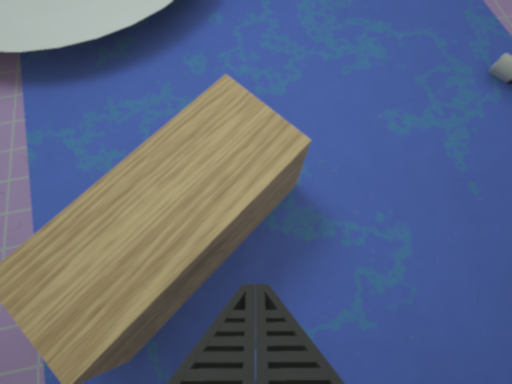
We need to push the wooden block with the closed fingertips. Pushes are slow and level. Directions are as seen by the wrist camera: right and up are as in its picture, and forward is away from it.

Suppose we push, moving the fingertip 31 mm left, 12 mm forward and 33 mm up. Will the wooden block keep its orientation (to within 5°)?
No.

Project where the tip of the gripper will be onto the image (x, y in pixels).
(181, 208)

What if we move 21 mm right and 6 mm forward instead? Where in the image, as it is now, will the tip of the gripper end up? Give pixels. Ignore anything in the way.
(307, 291)

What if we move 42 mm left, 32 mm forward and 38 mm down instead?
(167, 352)
